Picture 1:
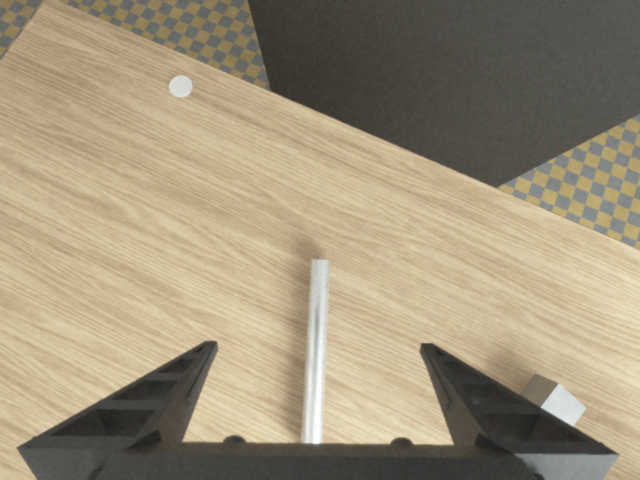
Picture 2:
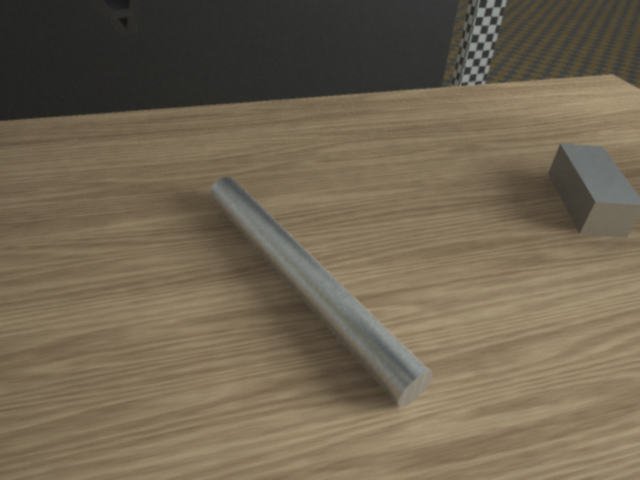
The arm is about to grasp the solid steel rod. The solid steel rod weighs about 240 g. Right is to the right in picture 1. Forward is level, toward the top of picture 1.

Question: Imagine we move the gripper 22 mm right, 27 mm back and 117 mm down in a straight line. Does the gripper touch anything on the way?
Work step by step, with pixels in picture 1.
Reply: Path of the gripper's tip: [319, 346] to [345, 345]
Height above the table: 109 mm to -8 mm
After 113 mm, a finger hits the table at [291, 347].
Answer: Yes
